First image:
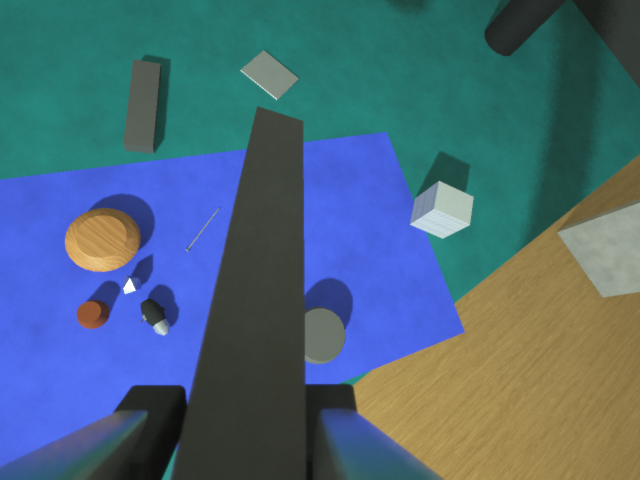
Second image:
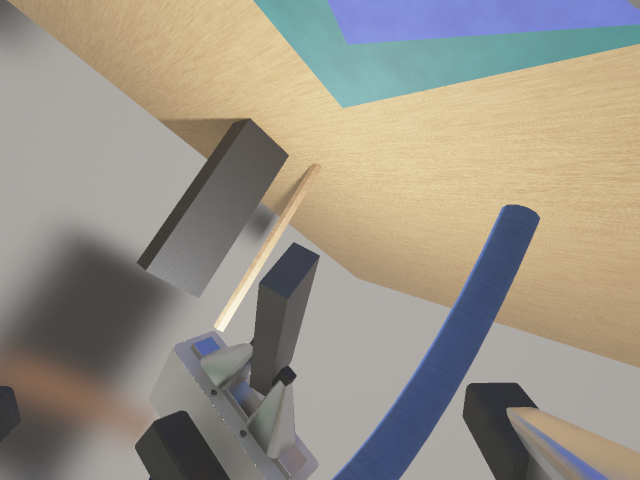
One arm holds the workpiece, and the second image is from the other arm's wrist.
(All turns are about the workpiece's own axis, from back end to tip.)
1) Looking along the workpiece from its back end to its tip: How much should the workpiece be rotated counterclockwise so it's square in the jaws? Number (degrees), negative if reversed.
19
